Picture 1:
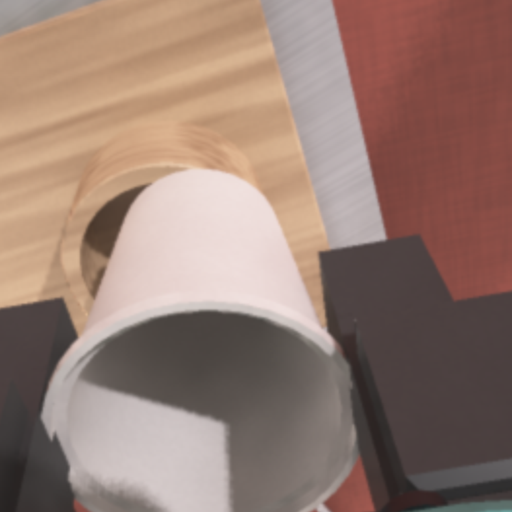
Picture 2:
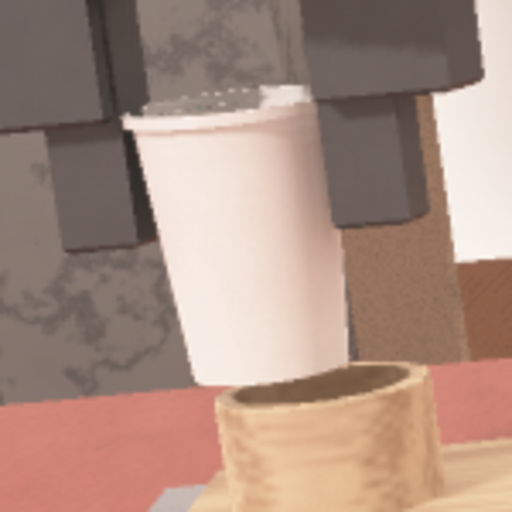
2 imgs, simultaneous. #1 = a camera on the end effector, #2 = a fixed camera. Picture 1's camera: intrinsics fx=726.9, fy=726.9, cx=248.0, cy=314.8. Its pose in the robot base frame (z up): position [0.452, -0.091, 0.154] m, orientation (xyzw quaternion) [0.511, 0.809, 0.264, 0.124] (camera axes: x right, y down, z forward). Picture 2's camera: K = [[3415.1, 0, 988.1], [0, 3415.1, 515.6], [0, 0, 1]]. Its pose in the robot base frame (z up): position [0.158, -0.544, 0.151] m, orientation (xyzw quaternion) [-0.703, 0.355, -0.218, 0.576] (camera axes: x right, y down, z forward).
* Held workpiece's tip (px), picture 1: (201, 243)
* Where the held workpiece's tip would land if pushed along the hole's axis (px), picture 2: (276, 394)
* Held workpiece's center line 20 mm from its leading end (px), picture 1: (203, 310)
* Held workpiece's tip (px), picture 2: (272, 369)

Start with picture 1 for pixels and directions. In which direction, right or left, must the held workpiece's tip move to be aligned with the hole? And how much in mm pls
5.4 mm left

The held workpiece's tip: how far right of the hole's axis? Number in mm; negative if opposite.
5.4
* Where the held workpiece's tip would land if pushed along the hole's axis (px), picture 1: (201, 231)

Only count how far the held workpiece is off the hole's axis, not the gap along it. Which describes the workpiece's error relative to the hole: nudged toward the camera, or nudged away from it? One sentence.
It's nudged toward the camera.

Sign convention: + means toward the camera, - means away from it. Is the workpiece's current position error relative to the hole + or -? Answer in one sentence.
The error is +.
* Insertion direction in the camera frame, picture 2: [0.10, 0.97, 0.24]
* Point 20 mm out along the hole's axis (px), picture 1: (166, 329)
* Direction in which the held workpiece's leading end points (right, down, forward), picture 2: [0.10, 0.97, 0.24]
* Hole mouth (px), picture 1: (169, 264)
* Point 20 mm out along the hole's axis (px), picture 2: (304, 270)
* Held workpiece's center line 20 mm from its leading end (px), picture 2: (254, 254)
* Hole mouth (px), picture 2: (322, 384)

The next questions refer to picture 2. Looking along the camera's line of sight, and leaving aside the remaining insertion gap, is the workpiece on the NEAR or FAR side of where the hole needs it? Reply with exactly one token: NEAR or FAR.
NEAR

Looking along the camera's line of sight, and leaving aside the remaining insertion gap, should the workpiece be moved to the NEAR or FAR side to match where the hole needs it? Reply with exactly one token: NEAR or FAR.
FAR
